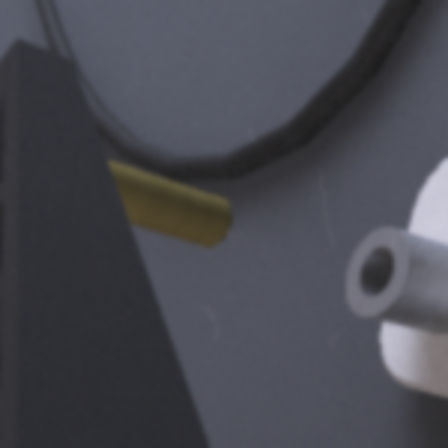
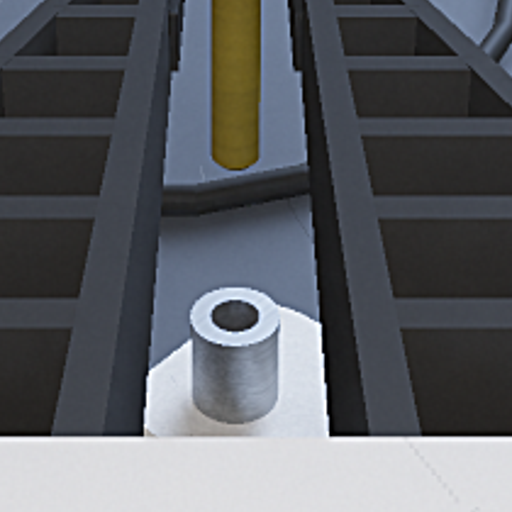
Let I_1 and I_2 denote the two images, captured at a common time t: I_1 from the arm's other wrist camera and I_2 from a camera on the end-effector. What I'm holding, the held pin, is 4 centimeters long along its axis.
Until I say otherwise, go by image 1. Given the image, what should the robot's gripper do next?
It's lined up and straight, so slide it straight in.
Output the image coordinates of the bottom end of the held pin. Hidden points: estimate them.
(222, 225)
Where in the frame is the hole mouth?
(376, 271)
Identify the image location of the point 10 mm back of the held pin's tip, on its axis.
(155, 204)
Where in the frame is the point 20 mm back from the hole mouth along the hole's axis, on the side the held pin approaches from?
(259, 237)
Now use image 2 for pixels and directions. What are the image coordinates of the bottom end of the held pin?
(235, 162)
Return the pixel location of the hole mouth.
(235, 315)
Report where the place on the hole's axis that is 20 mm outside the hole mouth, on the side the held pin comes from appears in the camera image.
(235, 198)
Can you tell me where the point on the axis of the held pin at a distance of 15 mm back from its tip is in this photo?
(235, 65)
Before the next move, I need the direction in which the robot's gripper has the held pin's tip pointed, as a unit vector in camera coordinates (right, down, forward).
[0.00, 0.92, 0.40]
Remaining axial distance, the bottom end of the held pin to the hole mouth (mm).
25.8 mm
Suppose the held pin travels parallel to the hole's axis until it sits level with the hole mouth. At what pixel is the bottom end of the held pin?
(235, 315)
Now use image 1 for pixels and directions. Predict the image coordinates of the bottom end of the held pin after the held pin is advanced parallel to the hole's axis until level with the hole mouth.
(376, 271)
